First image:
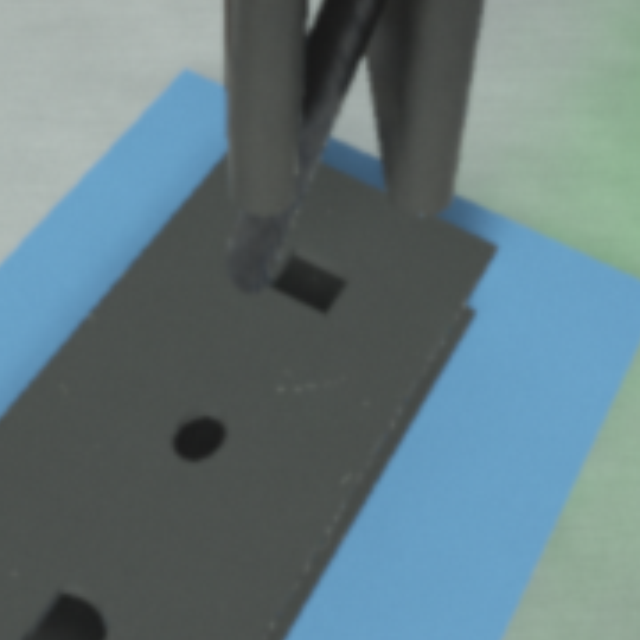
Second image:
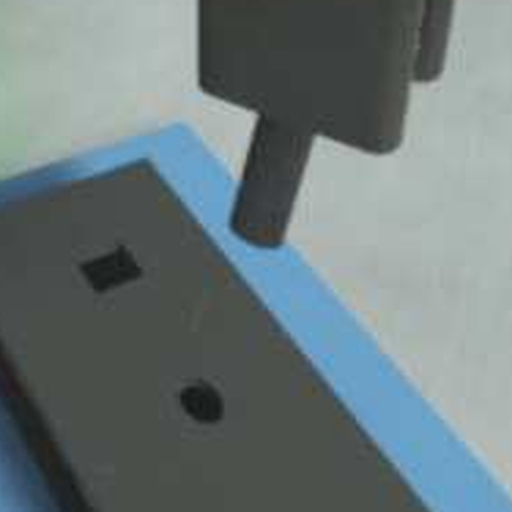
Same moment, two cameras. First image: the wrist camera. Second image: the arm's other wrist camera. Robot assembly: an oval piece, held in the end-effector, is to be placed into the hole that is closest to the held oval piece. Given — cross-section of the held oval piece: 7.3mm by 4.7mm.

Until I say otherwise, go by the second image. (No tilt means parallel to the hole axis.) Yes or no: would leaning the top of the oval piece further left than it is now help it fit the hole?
yes
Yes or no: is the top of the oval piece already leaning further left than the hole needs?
no
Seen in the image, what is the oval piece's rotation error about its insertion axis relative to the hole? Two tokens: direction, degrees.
anticlockwise 31
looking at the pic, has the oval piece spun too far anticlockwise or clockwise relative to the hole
anticlockwise
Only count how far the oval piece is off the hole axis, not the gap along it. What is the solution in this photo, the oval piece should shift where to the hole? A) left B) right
A
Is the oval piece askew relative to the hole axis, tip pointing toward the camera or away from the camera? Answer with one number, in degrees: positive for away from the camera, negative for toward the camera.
-5
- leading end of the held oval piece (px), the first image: [247, 265]
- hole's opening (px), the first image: [200, 433]
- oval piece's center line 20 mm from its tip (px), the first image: [301, 131]
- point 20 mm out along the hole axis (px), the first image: [219, 323]
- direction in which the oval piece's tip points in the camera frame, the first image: [-0.21, 0.69, 0.70]
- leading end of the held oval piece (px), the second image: [255, 234]
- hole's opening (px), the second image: [201, 400]
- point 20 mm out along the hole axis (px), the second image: [213, 304]
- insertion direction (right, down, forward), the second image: [-0.08, 0.81, 0.59]
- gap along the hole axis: 34.0 mm
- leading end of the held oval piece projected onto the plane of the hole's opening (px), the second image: [229, 405]
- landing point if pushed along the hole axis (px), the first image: [211, 462]
